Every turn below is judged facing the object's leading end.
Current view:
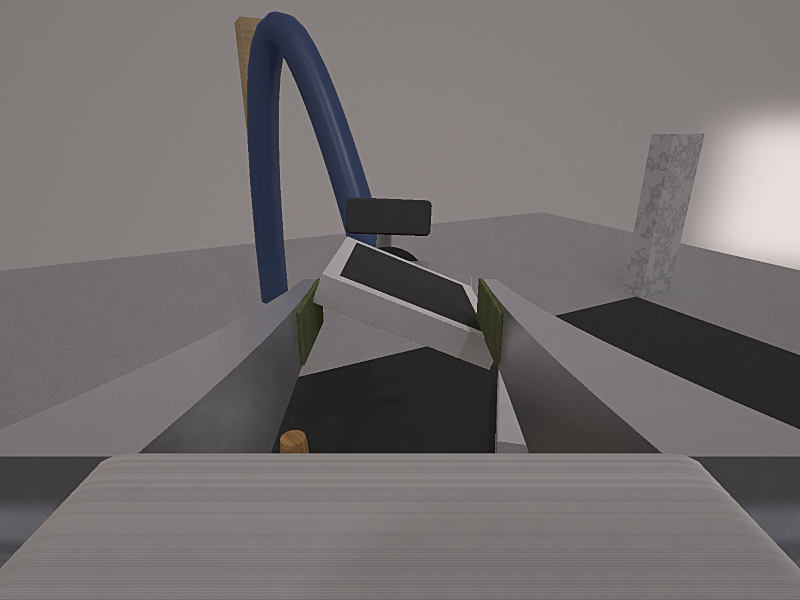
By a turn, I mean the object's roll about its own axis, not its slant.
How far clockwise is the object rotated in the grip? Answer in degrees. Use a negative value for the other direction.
-22.4

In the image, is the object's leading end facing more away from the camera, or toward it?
away

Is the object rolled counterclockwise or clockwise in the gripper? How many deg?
22.4° counterclockwise
